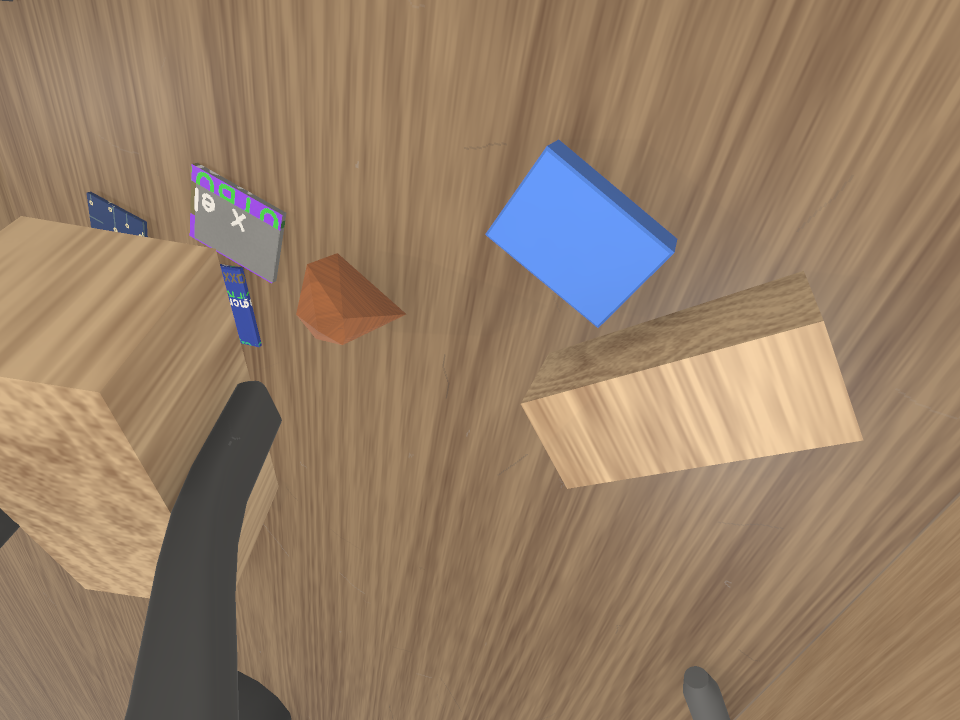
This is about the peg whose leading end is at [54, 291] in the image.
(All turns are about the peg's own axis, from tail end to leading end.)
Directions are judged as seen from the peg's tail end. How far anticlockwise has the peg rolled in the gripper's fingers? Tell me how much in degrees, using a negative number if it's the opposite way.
5
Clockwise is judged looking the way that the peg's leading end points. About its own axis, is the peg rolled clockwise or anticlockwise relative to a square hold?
anticlockwise
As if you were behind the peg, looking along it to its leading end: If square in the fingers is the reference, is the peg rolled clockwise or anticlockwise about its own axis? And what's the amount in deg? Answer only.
5° anticlockwise
